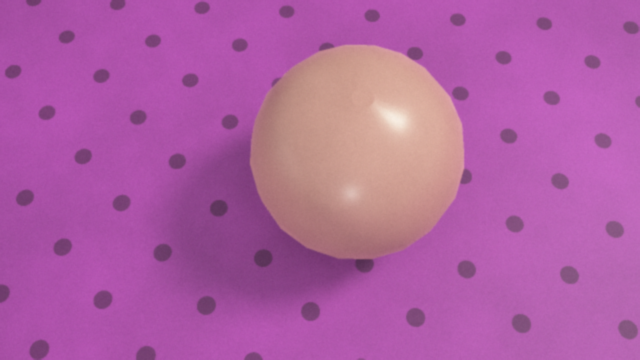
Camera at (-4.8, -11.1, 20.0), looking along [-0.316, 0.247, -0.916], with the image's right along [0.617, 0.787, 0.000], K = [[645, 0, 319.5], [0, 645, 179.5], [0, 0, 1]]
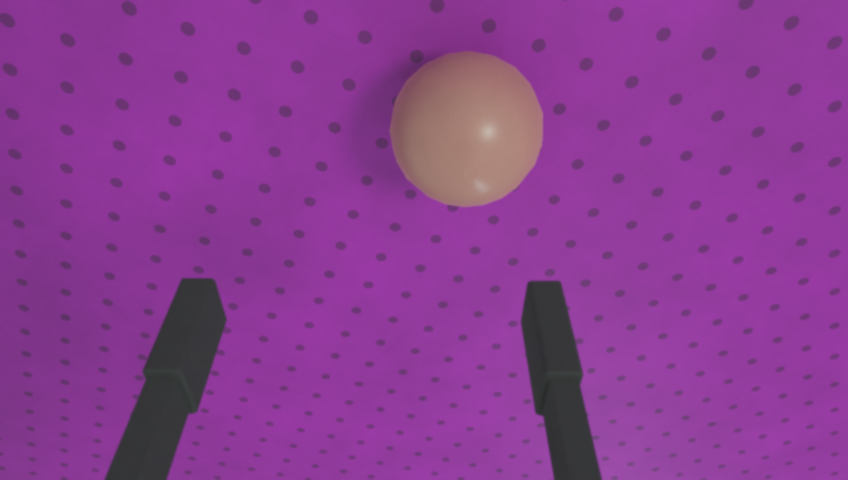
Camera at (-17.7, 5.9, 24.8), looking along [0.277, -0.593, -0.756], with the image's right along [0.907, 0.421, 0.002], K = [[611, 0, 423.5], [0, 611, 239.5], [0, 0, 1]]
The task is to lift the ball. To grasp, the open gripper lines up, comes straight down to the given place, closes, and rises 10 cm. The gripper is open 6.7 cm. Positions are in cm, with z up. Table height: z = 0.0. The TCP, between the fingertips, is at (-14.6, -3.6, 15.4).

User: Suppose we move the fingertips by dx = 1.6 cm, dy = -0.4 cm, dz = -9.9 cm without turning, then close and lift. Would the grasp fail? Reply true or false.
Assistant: true

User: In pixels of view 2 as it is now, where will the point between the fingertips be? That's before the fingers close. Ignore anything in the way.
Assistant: (426, 119)
